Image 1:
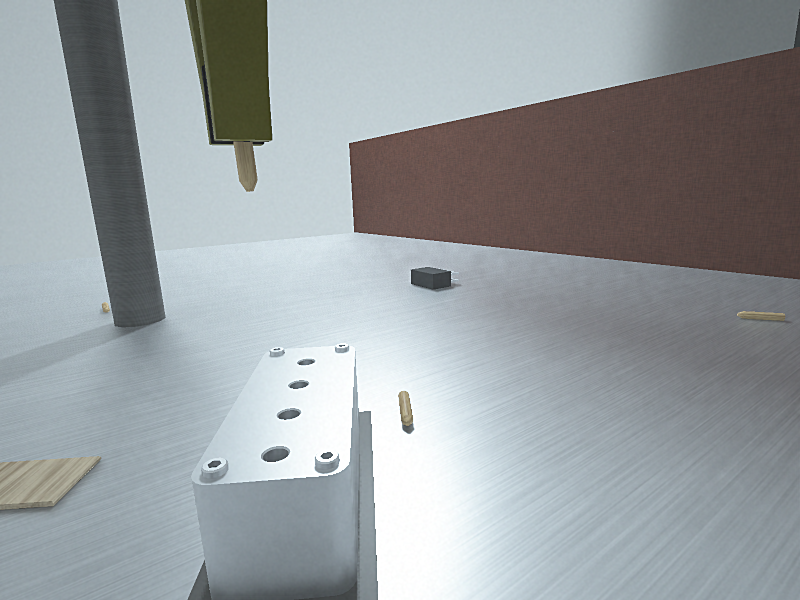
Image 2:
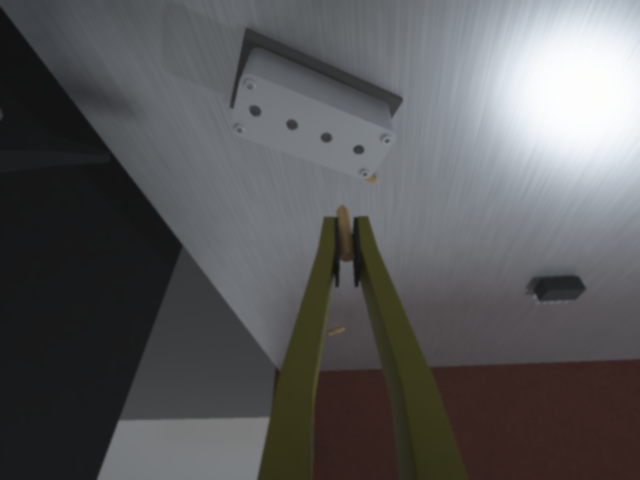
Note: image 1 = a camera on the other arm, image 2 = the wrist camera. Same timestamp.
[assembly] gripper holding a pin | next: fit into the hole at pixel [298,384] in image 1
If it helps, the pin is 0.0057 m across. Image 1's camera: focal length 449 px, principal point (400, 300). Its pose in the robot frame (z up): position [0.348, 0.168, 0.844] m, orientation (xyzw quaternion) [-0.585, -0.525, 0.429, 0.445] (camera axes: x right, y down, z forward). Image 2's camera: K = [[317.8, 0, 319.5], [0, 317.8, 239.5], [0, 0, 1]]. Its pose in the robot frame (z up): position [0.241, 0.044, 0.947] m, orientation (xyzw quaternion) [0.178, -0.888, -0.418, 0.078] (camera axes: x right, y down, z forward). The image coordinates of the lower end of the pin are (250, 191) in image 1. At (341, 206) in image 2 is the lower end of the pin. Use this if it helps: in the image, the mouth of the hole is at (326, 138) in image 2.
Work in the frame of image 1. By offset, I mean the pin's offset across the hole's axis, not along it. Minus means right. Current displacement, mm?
9.3 mm
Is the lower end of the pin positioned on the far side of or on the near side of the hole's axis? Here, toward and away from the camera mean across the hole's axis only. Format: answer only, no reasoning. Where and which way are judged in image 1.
far side
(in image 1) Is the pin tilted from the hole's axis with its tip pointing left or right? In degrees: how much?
1.9 degrees right
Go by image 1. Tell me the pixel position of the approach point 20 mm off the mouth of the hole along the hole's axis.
(293, 330)
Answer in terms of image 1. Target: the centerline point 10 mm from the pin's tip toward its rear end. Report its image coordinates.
(245, 159)
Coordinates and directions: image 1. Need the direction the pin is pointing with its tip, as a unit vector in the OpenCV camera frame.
[0.08, 0.97, 0.22]
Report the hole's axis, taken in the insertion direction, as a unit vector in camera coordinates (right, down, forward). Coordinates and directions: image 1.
[0.03, 0.97, 0.24]
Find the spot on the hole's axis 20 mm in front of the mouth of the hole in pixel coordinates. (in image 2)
(326, 158)
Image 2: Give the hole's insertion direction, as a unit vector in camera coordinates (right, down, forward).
[0.01, -0.77, 0.64]
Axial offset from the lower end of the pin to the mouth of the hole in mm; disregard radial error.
66.3 mm
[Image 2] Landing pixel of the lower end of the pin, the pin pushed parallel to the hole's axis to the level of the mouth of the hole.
(337, 125)
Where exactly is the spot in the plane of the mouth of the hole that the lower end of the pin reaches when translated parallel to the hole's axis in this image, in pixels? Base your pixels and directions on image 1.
(271, 382)
